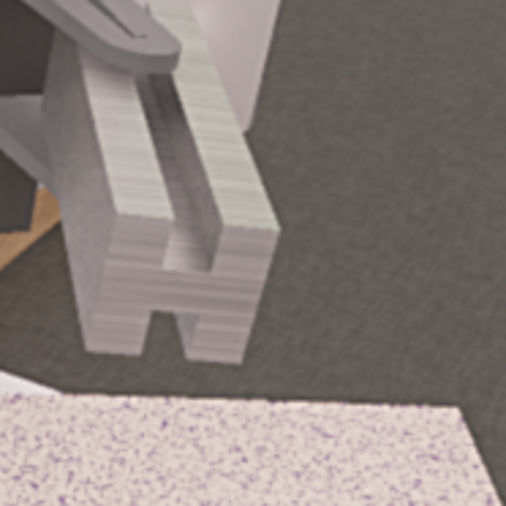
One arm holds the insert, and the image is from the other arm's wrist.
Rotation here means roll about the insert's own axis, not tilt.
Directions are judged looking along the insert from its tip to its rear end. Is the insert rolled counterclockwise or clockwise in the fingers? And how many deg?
0°
